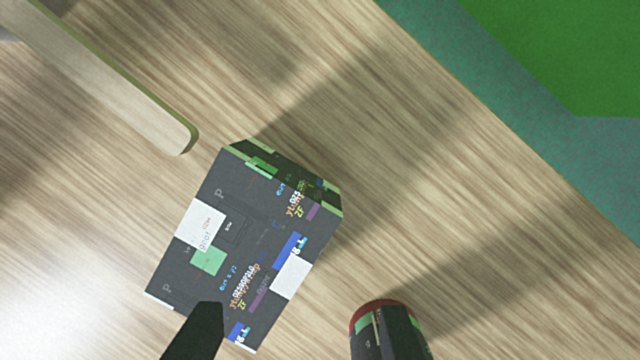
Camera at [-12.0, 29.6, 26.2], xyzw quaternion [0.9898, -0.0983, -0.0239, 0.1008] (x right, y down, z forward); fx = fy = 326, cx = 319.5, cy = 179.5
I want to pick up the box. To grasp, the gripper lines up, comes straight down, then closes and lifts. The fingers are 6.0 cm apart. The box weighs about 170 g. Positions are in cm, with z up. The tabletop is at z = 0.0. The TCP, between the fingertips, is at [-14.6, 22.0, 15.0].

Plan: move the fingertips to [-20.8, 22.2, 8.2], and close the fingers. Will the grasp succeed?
No.

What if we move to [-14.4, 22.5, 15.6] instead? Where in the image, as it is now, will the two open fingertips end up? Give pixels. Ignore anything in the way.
[221, 319] and [385, 322]

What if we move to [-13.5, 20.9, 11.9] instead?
[271, 298] and [396, 300]

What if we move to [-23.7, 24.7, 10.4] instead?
[73, 249] and [186, 251]

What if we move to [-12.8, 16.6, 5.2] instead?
[311, 296] and [396, 298]

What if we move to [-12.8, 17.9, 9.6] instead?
[302, 319] and [408, 322]

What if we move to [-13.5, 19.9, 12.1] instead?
[276, 317] and [400, 320]
